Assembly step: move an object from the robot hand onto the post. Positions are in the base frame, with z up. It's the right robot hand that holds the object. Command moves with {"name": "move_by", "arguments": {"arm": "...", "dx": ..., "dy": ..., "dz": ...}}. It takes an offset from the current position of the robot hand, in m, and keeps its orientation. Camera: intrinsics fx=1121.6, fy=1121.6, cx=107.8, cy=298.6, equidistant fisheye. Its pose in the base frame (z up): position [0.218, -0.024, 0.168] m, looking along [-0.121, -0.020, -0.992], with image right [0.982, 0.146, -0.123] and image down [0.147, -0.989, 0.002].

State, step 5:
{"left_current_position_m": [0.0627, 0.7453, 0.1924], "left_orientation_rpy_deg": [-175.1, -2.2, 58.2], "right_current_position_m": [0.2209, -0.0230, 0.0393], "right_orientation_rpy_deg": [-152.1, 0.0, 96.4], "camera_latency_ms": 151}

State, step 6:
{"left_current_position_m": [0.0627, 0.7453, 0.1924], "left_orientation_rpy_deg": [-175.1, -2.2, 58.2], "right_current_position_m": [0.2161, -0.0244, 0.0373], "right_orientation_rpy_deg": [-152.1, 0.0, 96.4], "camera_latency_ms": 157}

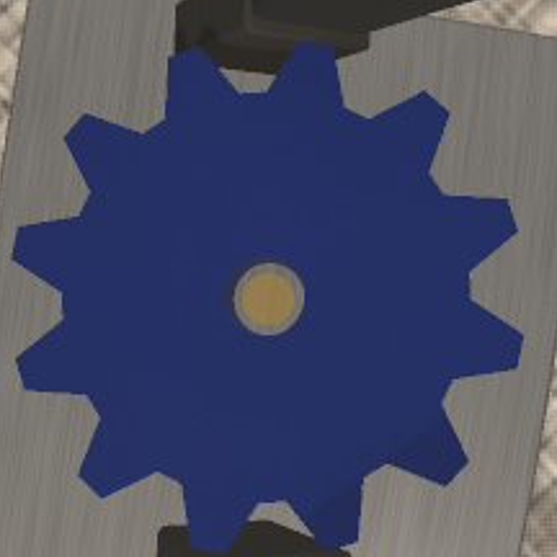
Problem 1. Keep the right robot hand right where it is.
{"name": "move_by", "arguments": {"arm": "right", "dx": 0.0000, "dy": 0.0000, "dz": 0.0000}}
